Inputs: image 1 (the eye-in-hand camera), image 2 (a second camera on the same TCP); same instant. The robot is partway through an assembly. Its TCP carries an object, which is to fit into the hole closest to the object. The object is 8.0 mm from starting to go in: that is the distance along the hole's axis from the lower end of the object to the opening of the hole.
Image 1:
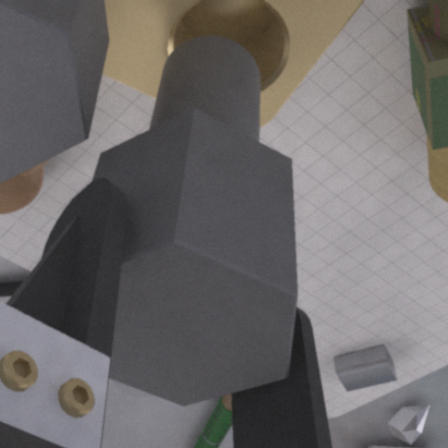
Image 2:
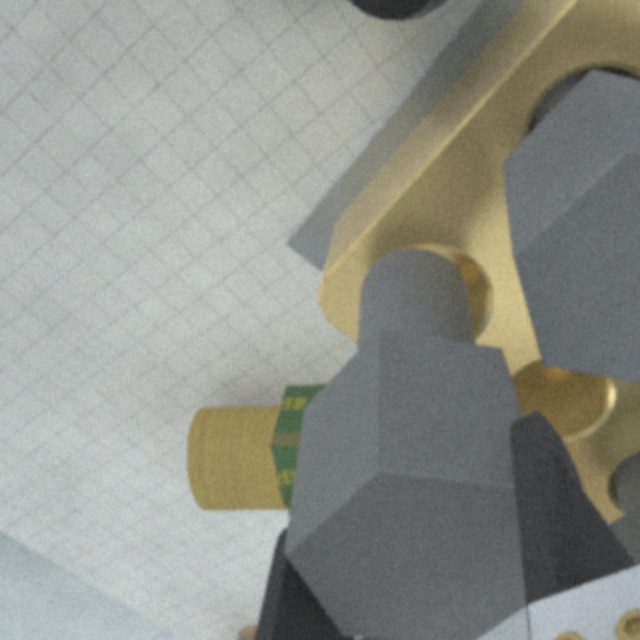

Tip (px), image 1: (210, 81)
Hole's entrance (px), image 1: (228, 49)
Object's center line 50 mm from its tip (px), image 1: (196, 200)
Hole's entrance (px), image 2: (430, 302)
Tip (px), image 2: (413, 299)
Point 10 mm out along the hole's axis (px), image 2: (429, 323)
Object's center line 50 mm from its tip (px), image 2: (420, 424)
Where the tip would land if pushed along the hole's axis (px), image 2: (415, 282)
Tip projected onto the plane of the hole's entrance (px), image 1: (211, 65)
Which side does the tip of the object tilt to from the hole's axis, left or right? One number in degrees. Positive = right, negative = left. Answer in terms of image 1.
3
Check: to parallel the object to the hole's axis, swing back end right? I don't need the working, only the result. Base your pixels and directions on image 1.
Yes
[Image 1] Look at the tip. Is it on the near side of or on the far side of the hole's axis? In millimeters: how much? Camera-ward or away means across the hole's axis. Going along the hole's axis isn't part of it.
Far side, 4.9 mm
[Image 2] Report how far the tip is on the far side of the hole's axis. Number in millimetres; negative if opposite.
-5.5
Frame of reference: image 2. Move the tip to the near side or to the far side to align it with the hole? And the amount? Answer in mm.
Far side, 5.5 mm
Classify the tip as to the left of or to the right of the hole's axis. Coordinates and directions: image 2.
Left
